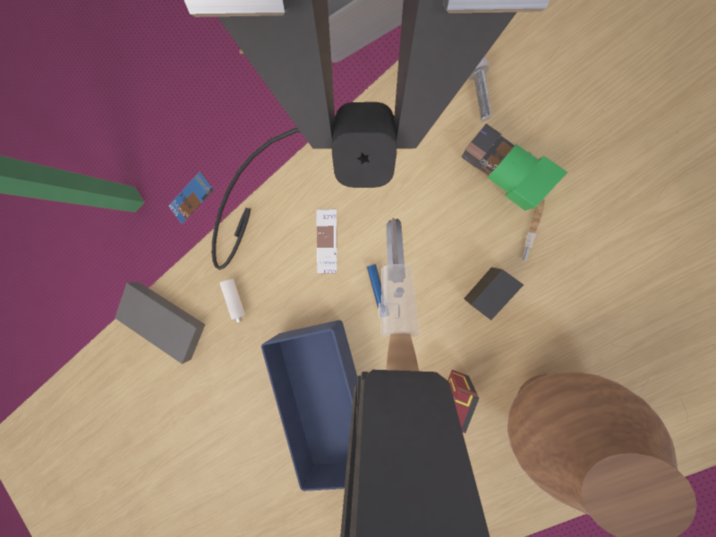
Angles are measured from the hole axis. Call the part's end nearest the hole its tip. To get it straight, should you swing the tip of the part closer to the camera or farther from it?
farther

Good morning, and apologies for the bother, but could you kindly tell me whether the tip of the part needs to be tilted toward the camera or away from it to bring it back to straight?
Away

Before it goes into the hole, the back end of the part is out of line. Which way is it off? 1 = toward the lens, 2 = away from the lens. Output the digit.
2

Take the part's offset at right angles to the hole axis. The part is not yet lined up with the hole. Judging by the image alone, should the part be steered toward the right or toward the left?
Toward the left

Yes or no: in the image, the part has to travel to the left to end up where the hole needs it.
Yes
